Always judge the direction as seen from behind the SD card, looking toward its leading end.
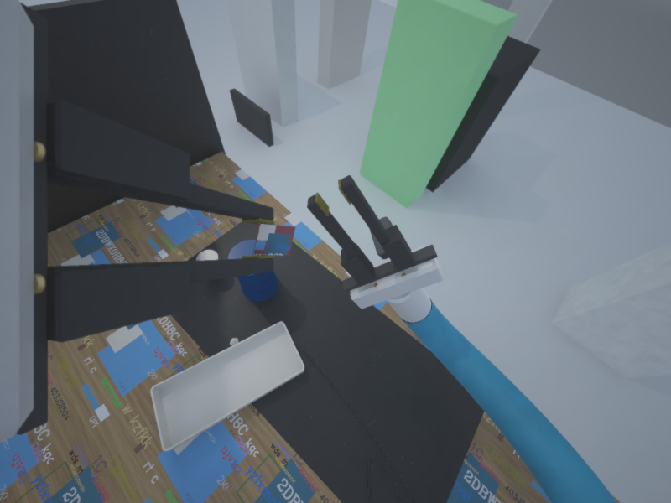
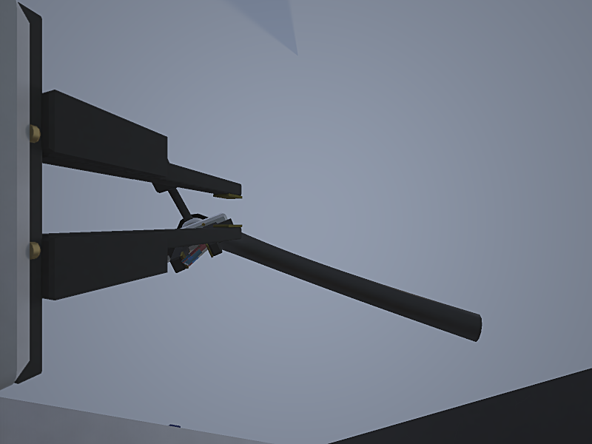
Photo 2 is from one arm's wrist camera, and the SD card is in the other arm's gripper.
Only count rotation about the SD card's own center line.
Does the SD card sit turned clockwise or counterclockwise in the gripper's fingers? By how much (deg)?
21 degrees clockwise
